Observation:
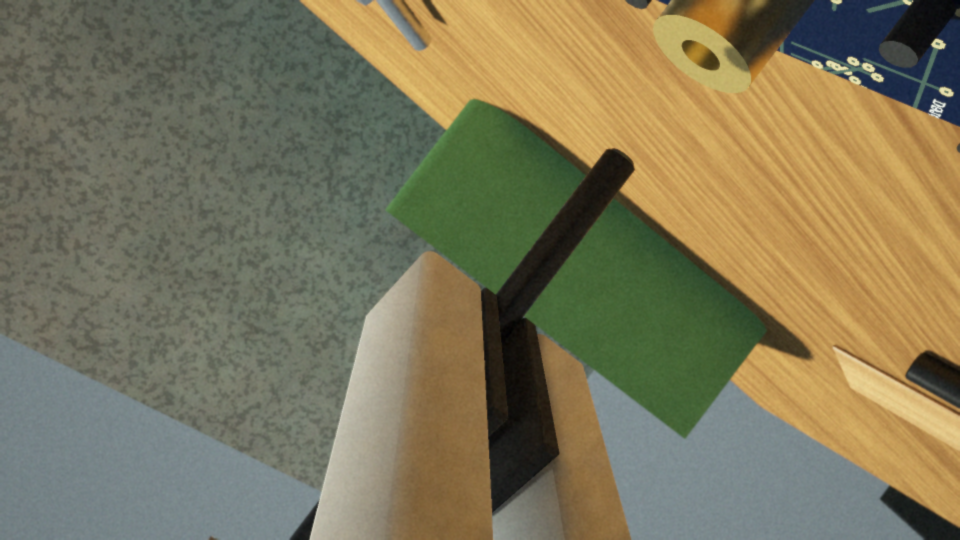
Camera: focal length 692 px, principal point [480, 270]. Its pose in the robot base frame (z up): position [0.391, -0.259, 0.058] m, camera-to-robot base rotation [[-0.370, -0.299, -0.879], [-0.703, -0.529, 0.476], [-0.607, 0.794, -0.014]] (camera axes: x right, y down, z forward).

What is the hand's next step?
It's lined up and straight, so push it straight in.
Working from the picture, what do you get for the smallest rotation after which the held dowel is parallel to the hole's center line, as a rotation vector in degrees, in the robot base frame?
[0, 0, 0]
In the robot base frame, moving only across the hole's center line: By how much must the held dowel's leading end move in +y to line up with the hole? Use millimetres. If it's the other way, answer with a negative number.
-0.2
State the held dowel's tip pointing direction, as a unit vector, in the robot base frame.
[0.00, 0.00, -1.00]
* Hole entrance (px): [700, 55]
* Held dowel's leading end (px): [622, 156]
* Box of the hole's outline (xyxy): [681, 39, 720, 70]
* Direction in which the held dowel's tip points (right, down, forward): [0.61, -0.80, 0.01]
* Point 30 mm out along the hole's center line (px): [557, 242]
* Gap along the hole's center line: 16.2 mm
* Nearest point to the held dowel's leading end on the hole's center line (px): [623, 156]
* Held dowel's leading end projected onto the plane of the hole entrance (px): [699, 55]
